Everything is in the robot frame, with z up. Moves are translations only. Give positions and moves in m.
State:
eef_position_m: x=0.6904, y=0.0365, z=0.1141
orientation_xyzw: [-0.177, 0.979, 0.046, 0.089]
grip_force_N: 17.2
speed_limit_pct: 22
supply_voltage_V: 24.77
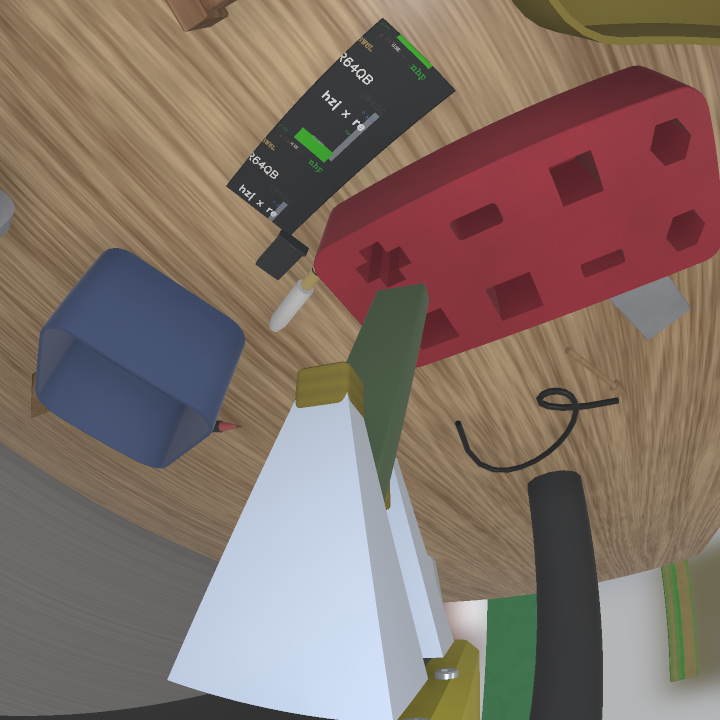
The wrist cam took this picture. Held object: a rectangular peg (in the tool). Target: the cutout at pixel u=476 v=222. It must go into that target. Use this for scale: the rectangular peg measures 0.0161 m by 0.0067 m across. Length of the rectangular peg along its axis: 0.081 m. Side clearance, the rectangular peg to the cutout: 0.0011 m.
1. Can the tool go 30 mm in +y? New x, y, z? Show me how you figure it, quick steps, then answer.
Now at x=0.6904, y=0.0365, z=0.1141
Move by x=0.0000, y=0.0300, z=0.0000
x: 0.6904 + 0.0000 = 0.6904
y: 0.0365 + 0.0300 = 0.0665
z: 0.1141 + 0.0000 = 0.1141
Answer: x=0.6904, y=0.0665, z=0.1141
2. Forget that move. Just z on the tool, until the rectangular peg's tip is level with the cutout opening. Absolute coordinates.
x=0.6904, y=0.0365, z=0.0876
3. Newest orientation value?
[-0.177, 0.979, 0.046, 0.089]
